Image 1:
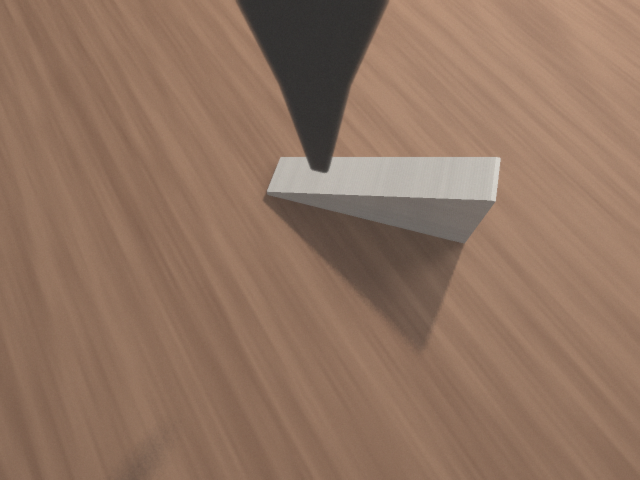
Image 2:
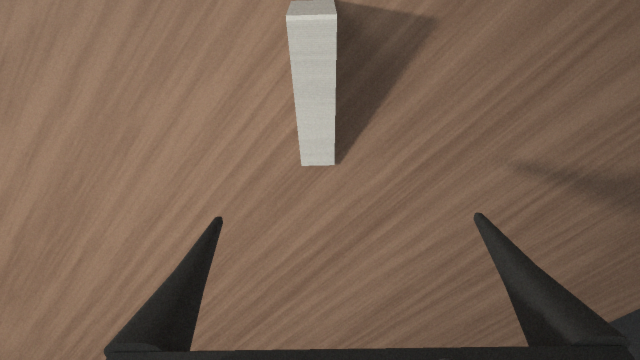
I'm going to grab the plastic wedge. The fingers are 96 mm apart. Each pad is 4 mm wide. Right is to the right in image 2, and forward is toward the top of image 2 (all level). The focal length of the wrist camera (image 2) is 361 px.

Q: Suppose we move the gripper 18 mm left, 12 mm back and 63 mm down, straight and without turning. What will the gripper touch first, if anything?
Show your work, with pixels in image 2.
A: Path of the gripper's tip: (348, 217) to (305, 159)
Height above the table: 107 mm to 45 mm
Nothing is in the way.
Answer: Nothing

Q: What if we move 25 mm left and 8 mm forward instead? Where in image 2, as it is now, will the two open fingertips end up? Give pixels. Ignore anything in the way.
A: (151, 204) and (411, 200)

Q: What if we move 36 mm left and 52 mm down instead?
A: (173, 151) and (365, 148)

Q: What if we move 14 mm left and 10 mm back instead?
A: (191, 239) and (432, 235)

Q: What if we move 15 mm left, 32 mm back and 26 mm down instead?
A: (213, 234) and (408, 231)
